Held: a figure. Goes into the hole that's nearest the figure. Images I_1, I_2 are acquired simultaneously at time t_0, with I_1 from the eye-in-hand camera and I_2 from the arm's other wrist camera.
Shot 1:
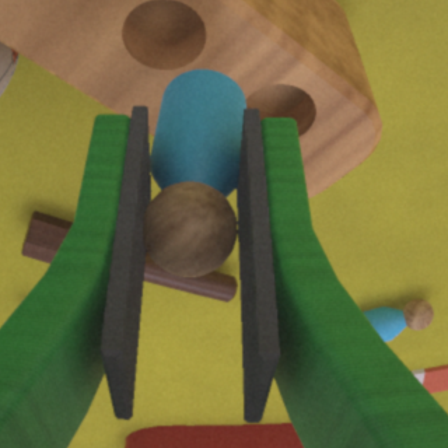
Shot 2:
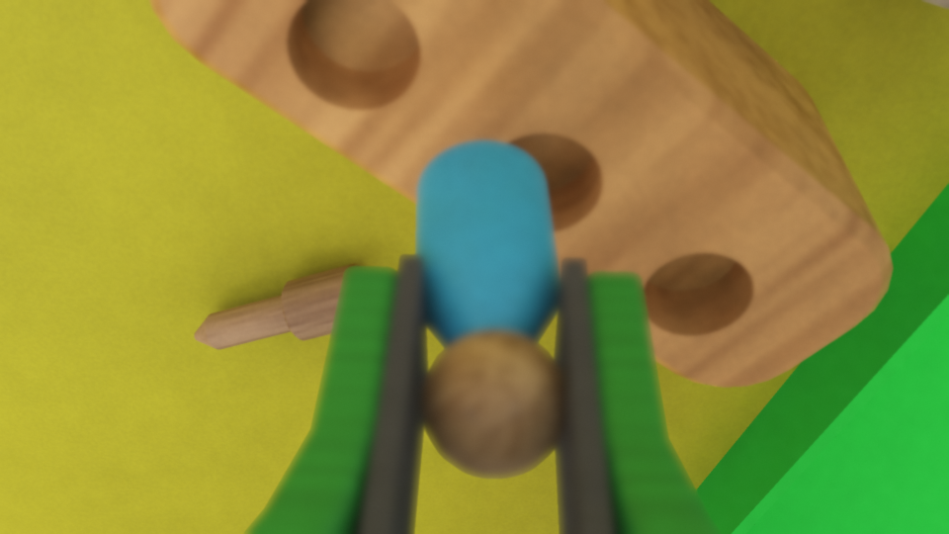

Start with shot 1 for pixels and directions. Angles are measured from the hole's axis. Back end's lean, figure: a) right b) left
b

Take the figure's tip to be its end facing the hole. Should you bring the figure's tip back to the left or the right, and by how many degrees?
The left, 4°

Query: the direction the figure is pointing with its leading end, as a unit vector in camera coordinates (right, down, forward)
[0.09, -0.58, 0.81]

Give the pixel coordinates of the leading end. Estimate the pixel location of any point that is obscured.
(204, 103)

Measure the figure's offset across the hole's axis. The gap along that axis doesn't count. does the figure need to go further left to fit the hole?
yes

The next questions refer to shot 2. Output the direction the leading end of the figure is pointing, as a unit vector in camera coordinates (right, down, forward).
[-0.04, -0.69, 0.73]

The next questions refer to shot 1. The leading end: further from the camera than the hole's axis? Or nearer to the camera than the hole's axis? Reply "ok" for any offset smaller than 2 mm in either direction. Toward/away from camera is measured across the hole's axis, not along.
Further

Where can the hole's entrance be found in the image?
(164, 35)

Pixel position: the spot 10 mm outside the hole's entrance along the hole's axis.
(160, 74)

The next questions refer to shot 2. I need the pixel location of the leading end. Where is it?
(481, 190)

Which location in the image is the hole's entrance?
(541, 185)

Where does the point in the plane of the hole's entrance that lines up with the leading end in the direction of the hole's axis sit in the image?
(483, 138)

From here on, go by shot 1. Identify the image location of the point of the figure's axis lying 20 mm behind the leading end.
(193, 197)

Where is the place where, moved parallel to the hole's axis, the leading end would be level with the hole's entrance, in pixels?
(204, 66)

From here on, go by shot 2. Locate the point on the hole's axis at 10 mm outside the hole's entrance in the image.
(544, 243)

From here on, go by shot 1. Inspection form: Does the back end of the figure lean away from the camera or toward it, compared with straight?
The back end leans 4° toward the camera.

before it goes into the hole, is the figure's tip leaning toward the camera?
no
